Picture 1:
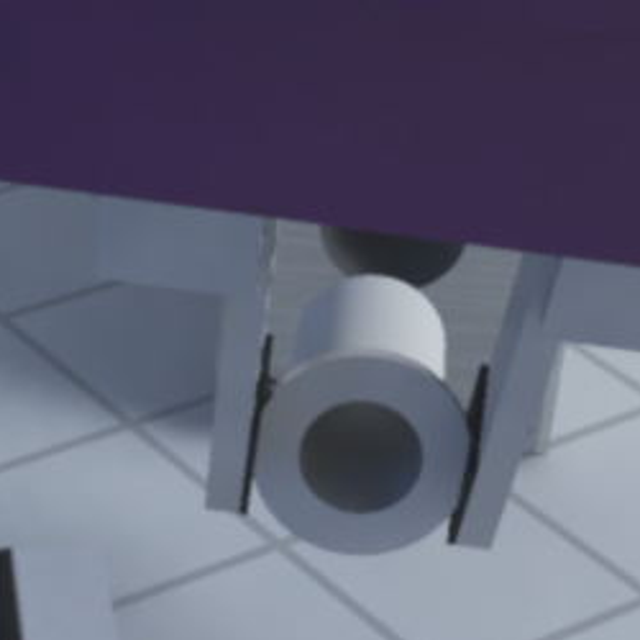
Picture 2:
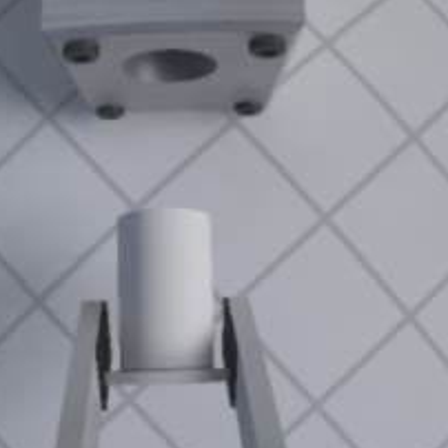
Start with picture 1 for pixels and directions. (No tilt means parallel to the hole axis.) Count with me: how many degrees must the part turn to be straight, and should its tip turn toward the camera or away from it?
7 degrees, toward the camera.

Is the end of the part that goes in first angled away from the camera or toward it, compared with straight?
away

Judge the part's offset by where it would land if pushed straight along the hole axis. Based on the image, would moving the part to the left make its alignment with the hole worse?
Yes

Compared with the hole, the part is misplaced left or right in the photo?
Left

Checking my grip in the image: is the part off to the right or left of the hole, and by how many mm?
Left, 1.5 mm
